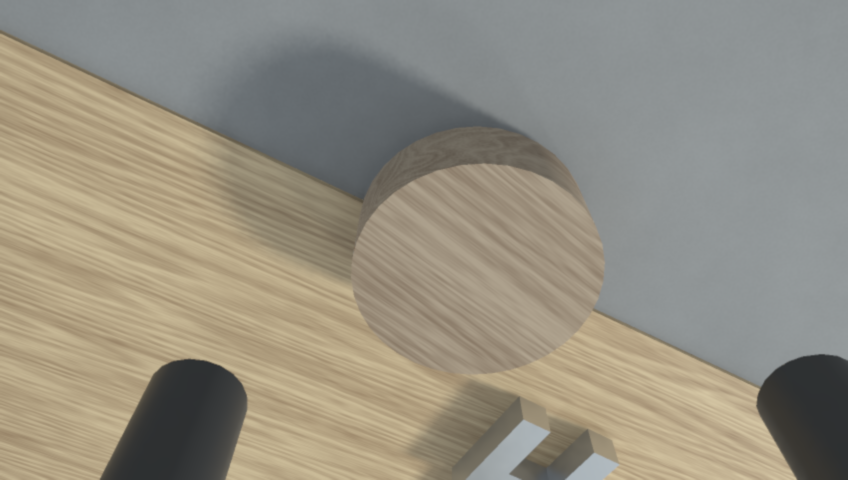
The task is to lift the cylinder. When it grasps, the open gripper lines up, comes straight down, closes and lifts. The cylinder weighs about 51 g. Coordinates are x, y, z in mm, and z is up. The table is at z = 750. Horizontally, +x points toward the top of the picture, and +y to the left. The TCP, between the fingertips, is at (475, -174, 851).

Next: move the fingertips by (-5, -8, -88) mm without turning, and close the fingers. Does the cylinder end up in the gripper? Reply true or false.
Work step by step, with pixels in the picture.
Open fingertips: (360, 167) and (638, 165)
Their height above the table: 13 mm
Way in: clear.
The fingers overlap it by 11 mm from their tips.
They only catch its edge, so the first finger pushes it aside.
Answer: false

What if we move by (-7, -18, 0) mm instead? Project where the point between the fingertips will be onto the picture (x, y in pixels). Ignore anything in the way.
(621, 427)

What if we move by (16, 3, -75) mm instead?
(460, 101)
